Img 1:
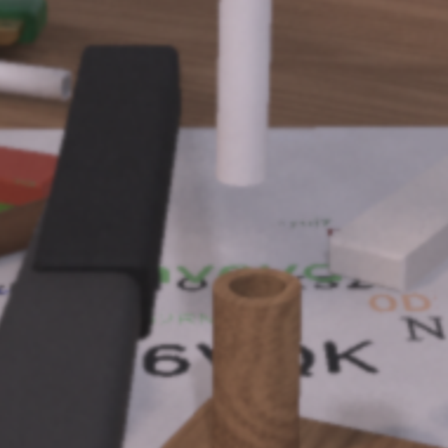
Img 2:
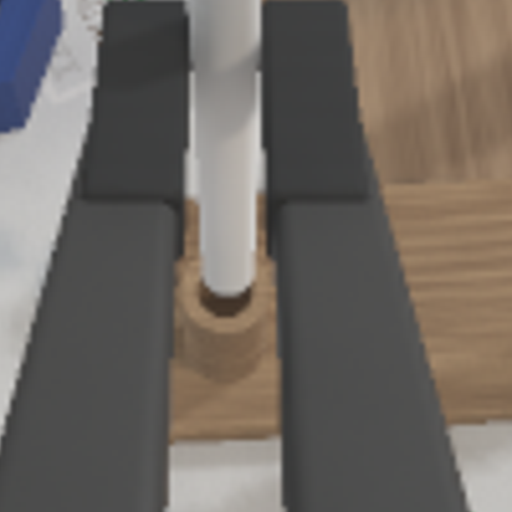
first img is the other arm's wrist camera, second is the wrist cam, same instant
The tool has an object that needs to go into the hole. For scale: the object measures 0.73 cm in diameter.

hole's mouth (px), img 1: [257, 286]
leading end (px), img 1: [241, 176]
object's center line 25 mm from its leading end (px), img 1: [245, 12]
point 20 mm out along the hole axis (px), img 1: [259, 160]
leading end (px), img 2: [228, 270]
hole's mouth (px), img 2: [225, 290]
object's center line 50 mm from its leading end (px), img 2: [226, 119]
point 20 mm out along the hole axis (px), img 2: [226, 244]
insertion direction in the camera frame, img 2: [0.00, 0.48, 0.88]
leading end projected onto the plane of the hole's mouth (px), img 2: [227, 308]
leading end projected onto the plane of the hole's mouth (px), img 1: [240, 283]
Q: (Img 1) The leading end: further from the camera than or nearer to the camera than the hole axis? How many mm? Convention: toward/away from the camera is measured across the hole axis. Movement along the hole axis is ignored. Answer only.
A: further, 1 mm
